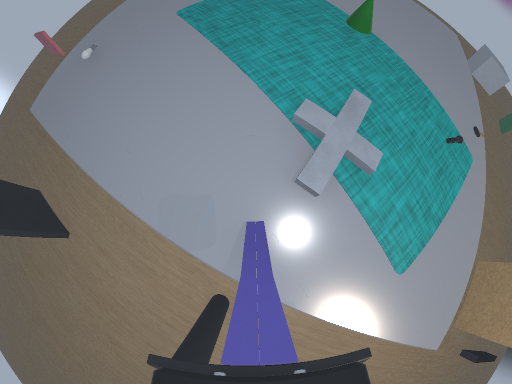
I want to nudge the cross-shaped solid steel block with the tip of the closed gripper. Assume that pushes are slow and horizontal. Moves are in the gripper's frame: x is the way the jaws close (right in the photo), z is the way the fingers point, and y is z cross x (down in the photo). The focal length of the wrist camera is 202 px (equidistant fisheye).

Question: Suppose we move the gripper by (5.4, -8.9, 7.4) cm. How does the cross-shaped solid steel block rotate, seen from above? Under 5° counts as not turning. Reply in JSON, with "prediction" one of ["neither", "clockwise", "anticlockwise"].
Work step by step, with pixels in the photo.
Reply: The push goes from (255, 225) to (305, 105).
In the photo, it goes mostly up.
The center of mass is at (339, 135).
The push's line passes left of the center of mass.
Pushing up, left of the center of mass, turns it clockwise.
Answer: {"prediction": "clockwise"}
